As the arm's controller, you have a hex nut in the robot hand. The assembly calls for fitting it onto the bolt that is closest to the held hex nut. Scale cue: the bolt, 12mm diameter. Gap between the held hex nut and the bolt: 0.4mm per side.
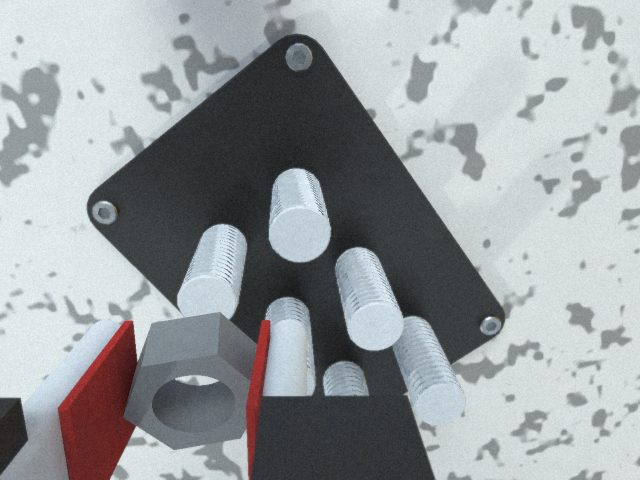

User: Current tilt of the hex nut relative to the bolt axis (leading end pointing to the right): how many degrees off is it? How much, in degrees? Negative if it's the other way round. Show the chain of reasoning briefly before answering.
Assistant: Leading end at (199, 358)
10 mm back along its center line: (194, 404)
If it were straight, that would be at (189, 396)
The difference has a component of 7.0 px to the right
At about 6.51 px/mm, that's 7.0 / 6.51 = 1.1 mm
Its back end leans asin(1.1 / 10) = 6° that way, so its leading end points to the left
=> -6
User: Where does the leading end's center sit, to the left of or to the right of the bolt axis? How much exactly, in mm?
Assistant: 1.3 mm right
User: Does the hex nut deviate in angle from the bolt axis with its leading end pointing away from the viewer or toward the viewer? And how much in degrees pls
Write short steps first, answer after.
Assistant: If it were straight, the hex nut would be seen about 36° from end-on
It's seen about 44° from end-on
Its back end leans 44 - 36 = 8° away from the viewer, so its leading end points toward the viewer
=> 8 deg toward
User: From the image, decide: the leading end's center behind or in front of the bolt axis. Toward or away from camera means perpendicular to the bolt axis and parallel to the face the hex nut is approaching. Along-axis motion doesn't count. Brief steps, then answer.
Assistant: Leading end at (199, 358), bolt at (207, 302)
Gap along the axis ≈ 14.1 mm
Pushed straight on, it lands at (210, 317)
Its miss has a component of 13.5 px away from the viewer
Scale that way ≈ 4.42 px/mm
Offset = 13.5 / 4.42 = 3.1 mm
=> behind
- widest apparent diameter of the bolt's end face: 59 px
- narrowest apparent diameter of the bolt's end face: 51 px
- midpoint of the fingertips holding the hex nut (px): (201, 367)
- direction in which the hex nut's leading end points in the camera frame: [-0.13, -0.51, 0.85]
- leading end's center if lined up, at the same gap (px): (195, 342)
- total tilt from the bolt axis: 9 deg
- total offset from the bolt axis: 3.3 mm
